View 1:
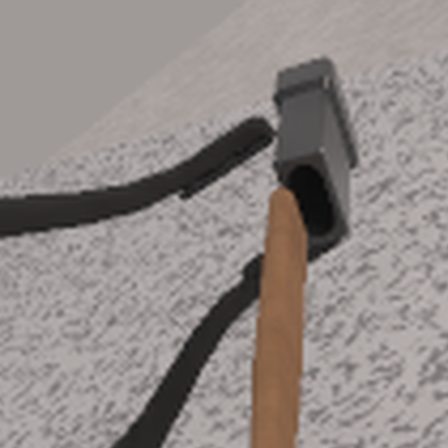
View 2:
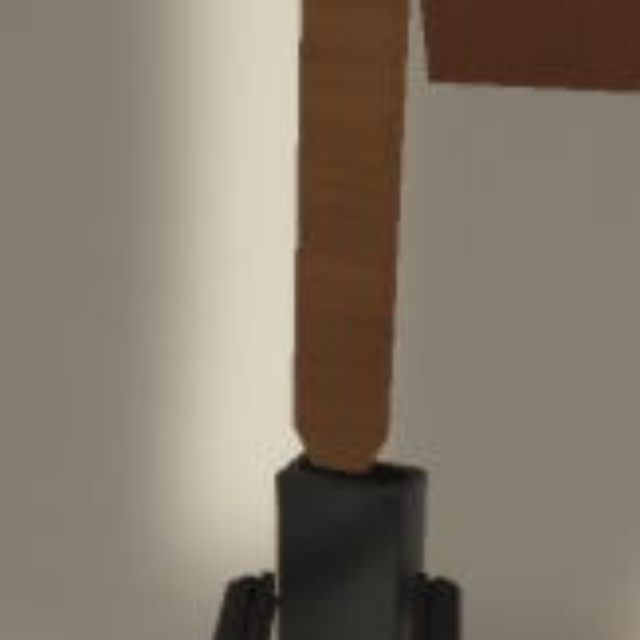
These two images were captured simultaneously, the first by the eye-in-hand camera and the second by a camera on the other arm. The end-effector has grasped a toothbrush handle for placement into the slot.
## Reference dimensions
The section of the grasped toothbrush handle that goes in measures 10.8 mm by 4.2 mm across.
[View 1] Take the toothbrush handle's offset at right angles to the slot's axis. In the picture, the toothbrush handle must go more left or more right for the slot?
More right

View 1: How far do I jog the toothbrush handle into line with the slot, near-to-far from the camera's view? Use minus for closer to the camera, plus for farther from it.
-1 mm

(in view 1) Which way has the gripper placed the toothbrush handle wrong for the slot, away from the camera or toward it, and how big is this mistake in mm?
Away from the camera, 1 mm.

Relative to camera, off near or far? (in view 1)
Far
